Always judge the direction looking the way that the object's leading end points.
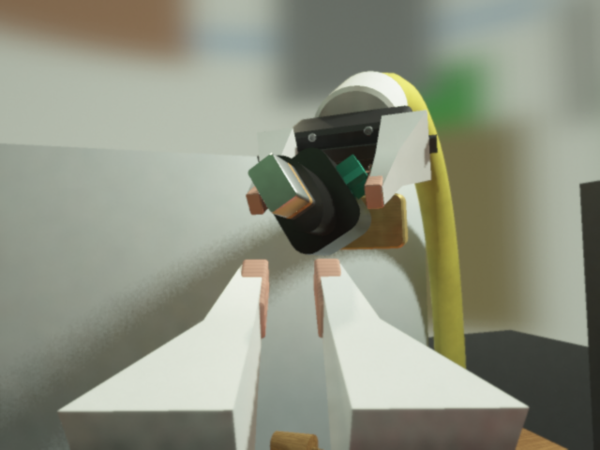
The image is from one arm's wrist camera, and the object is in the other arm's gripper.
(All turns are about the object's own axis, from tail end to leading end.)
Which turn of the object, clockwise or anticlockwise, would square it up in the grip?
Anticlockwise
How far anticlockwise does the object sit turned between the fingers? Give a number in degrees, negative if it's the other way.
-32
